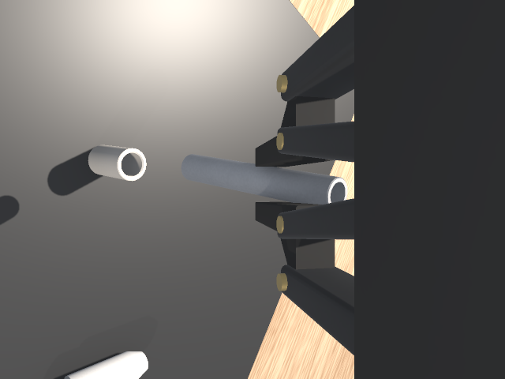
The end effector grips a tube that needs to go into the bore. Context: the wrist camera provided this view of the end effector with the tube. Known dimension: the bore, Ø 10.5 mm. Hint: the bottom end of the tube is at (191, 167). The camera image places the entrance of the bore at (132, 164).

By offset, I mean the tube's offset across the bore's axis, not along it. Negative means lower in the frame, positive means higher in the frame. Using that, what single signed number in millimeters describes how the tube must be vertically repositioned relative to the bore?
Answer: -2.7 mm

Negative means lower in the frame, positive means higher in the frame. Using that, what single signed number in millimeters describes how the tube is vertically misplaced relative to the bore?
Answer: +2.7 mm

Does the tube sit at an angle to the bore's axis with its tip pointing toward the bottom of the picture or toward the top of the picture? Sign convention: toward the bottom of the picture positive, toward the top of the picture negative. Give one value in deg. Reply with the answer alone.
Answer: -2

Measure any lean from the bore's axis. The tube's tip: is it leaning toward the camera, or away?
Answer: toward

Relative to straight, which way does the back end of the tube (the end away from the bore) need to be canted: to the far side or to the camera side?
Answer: Camera side

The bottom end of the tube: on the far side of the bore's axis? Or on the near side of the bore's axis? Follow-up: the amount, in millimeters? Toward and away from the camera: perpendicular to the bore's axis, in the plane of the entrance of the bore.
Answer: 2.9 mm to the far side

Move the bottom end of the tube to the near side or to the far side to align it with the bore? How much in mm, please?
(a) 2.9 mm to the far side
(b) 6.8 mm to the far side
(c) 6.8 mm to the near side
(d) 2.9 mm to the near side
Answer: d

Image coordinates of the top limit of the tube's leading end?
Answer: (194, 154)

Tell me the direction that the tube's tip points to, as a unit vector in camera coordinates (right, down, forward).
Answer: [-0.70, -0.15, 0.69]

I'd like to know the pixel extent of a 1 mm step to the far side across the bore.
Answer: 2.0

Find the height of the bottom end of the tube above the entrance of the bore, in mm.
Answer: 39.1

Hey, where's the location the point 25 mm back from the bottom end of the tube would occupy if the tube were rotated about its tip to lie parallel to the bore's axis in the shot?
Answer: (234, 173)

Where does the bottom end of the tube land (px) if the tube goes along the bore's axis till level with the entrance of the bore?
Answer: (139, 159)
